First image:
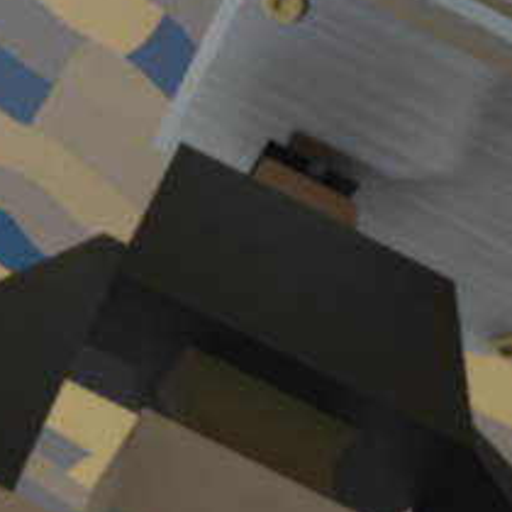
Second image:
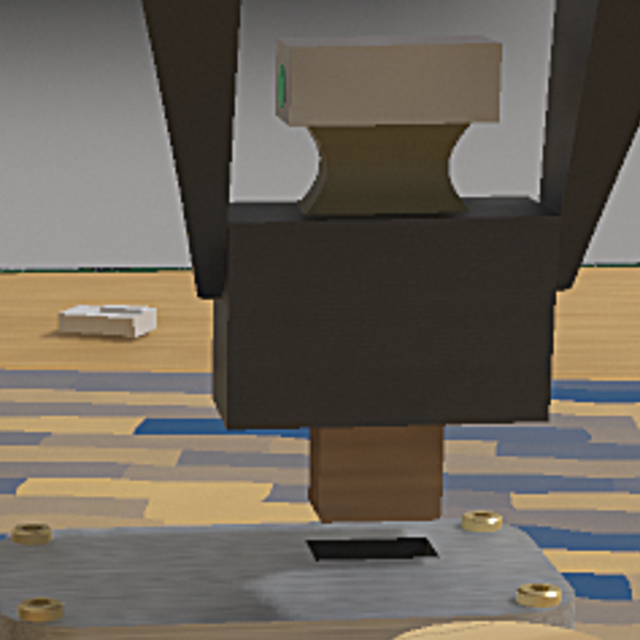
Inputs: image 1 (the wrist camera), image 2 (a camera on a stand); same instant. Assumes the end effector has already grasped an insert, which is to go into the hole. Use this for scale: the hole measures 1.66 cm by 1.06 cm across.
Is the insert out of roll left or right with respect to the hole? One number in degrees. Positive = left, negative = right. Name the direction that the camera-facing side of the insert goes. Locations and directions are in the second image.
0
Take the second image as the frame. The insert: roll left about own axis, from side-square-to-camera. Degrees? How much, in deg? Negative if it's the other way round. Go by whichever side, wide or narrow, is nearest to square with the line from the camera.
-9
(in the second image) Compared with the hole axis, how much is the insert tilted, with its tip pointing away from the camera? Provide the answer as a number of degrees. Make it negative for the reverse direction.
0
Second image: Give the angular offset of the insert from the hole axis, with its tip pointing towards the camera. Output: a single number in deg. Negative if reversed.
0
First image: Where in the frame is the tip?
(296, 201)
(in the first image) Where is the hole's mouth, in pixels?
(299, 184)
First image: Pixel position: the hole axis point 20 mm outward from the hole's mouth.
(285, 264)
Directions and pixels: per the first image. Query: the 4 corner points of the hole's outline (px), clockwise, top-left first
(269, 137), (361, 184), (328, 228), (241, 184)
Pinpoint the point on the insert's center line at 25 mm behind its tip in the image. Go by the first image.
(274, 315)
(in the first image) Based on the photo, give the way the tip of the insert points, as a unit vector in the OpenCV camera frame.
[0.21, -0.46, 0.86]
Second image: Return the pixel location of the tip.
(373, 512)
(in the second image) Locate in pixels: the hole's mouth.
(371, 548)
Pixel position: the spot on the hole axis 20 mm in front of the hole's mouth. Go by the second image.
(375, 400)
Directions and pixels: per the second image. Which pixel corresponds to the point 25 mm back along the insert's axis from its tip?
(379, 324)
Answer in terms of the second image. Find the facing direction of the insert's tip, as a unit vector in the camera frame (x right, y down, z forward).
[0.01, 0.93, 0.38]
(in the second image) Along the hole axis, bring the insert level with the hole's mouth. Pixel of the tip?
(372, 548)
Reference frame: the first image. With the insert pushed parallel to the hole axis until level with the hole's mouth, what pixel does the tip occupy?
(299, 184)
